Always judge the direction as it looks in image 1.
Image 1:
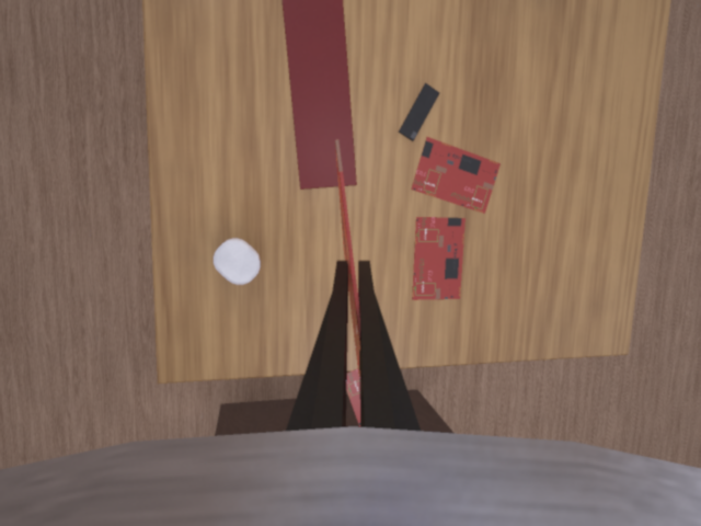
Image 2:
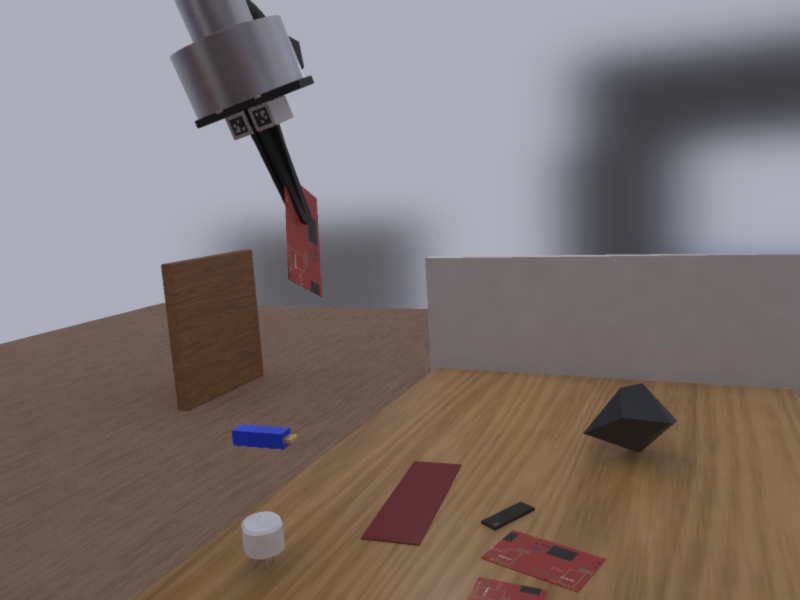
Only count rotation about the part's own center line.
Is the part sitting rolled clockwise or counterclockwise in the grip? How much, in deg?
Counterclockwise, 6.9°
